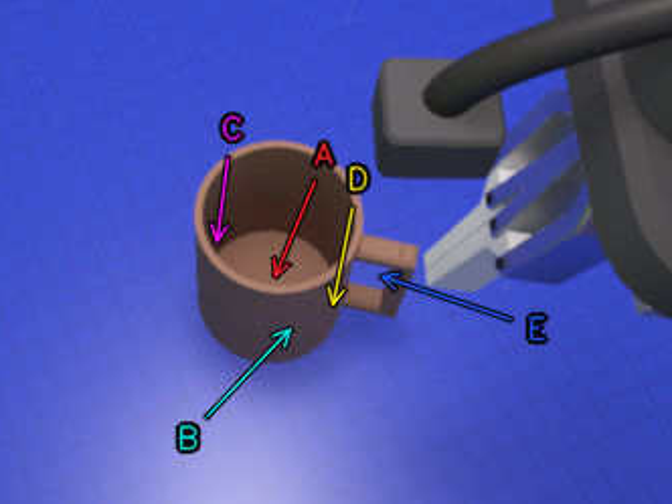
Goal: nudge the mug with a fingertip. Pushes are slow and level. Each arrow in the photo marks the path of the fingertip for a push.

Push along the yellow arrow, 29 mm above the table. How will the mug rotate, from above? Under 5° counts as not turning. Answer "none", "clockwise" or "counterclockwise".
clockwise
